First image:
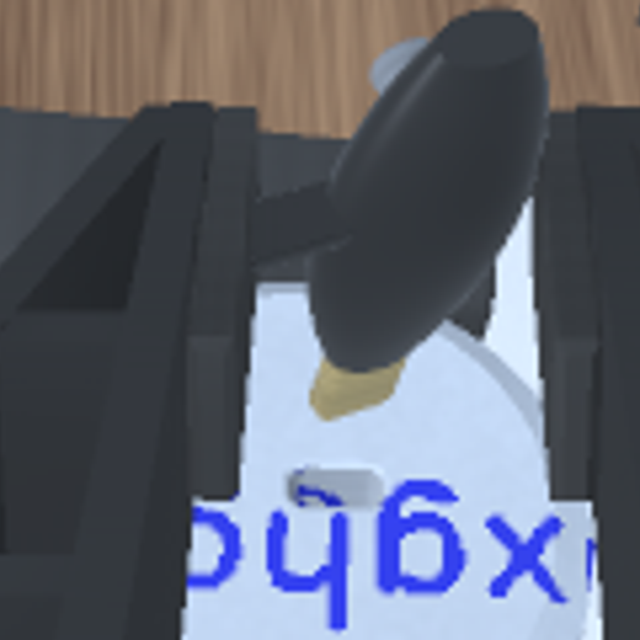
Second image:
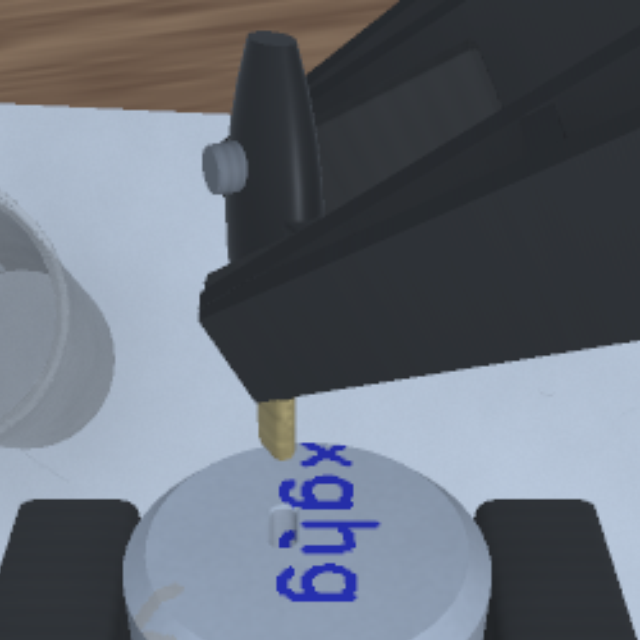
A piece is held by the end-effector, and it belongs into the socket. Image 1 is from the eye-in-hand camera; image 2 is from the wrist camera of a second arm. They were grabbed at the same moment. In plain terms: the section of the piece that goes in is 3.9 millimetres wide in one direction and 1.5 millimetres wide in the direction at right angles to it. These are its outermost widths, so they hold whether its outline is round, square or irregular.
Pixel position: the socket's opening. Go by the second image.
(283, 526)

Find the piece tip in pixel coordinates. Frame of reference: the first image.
(349, 400)

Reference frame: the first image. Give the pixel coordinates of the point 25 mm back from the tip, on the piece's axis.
(476, 66)

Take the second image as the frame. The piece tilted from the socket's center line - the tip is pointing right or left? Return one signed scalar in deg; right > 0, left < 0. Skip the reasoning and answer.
-1

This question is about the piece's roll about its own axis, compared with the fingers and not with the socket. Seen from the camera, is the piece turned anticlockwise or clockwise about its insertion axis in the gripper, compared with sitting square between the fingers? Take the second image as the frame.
Anticlockwise

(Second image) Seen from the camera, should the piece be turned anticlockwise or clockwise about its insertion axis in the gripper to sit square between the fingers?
Clockwise

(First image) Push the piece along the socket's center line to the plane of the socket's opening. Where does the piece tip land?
(345, 478)

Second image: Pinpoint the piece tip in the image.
(276, 449)

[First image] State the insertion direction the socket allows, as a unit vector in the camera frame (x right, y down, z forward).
[-0.04, 0.62, 0.78]

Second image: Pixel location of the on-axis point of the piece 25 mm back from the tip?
(272, 72)

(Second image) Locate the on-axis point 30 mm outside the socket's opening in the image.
(276, 134)

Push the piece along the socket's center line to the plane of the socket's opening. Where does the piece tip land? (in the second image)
(278, 522)

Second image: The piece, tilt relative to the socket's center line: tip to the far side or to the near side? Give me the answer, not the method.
near side

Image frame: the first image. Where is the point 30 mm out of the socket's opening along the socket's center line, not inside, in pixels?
(350, 94)

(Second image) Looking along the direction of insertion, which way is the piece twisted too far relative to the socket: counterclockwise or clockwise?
counterclockwise

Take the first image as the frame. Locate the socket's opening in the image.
(335, 485)

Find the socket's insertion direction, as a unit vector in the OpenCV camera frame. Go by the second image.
[0.00, 0.69, 0.73]

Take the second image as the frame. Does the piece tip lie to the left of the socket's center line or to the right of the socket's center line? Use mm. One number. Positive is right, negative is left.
0

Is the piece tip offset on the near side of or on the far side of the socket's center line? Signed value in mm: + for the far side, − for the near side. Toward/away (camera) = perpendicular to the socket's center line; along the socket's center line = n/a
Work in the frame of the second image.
0

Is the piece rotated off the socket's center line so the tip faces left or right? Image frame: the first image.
left
